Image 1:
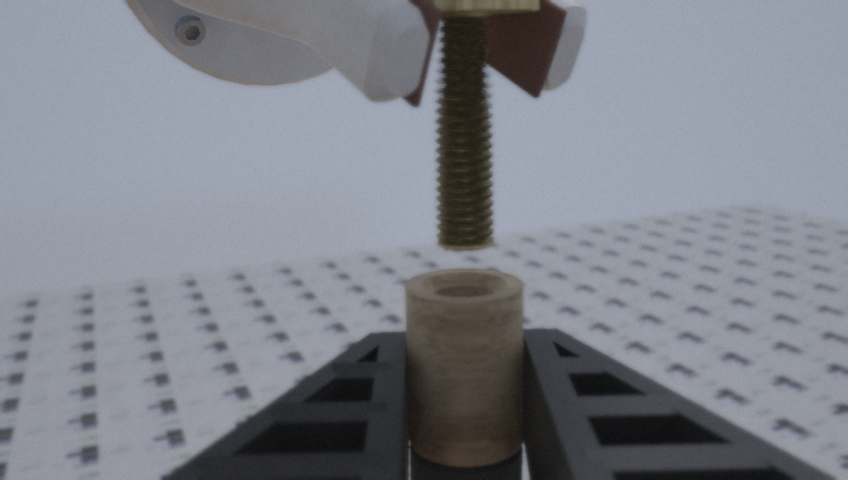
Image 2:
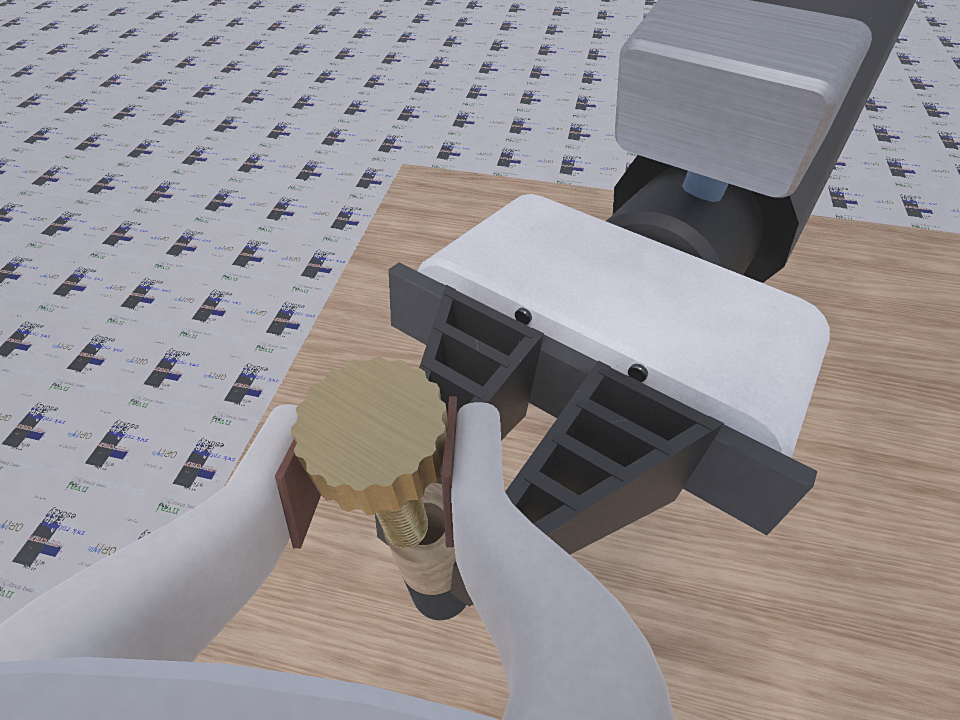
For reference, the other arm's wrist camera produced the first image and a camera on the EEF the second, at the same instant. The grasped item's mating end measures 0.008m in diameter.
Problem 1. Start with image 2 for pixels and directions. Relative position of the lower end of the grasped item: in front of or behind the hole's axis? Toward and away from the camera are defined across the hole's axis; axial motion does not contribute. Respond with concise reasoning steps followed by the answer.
Image 2: lower end at (406, 527), hole at (424, 520)
Image 1: lower end at (465, 244), hole at (464, 284)
Let g be the gap along the axis, d the offset away from image 2's camera, and s the offset to the right in image 2
s ≈ -3.5 mm
In image 2 it looks -0.3 mm out along the axis: 0.37 g + 0.93 d + 0.04 s = -0.3
In image 1 it looks 5.3 mm out along the axis: 0.96 g - 0.15 d - 0.24 s = 5.3
Solving: g = 4.3 mm, d = -1.9 mm
Answer: In front

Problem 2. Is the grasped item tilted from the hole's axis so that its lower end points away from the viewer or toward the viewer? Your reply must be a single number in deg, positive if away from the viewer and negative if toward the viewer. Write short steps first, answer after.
Lower end at (406, 527)
30 mm back along its center line: (379, 447)
If it were straight, that would be at (379, 447)
The difference has a component of 0.0 px away from the viewer
At about 6.4 px/mm, that's 0.0 / 6.4 = 0.0 mm
Its top leans asin(0.0 / 30) = 0° that way
Answer: 0
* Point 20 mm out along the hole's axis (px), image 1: (462, 131)
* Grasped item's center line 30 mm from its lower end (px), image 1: (462, 13)
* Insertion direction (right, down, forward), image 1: [0.02, 0.97, 0.23]
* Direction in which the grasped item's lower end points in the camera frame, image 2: [0.01, 0.61, 0.79]
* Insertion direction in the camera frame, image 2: [0.01, 0.61, 0.79]
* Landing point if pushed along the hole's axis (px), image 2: (409, 535)
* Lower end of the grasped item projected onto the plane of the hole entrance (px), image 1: (465, 275)
